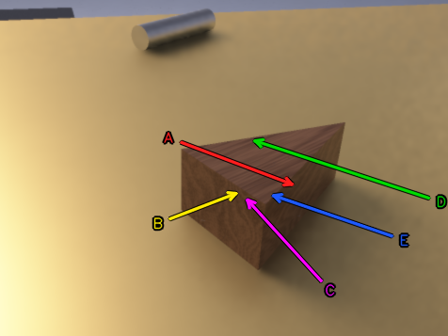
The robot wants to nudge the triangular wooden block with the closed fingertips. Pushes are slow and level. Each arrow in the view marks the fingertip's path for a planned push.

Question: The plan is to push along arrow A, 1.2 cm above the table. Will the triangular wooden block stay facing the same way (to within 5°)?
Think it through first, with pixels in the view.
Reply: The push goes from (181, 142) to (292, 184).
In the view, it goes mostly right.
The center of mass is at (264, 185). Projected to the push's height, it's at (263, 193).
The push's line passes above the center of mass.
Pushing right, above the center of mass, turns it clockwise.
Answer: No
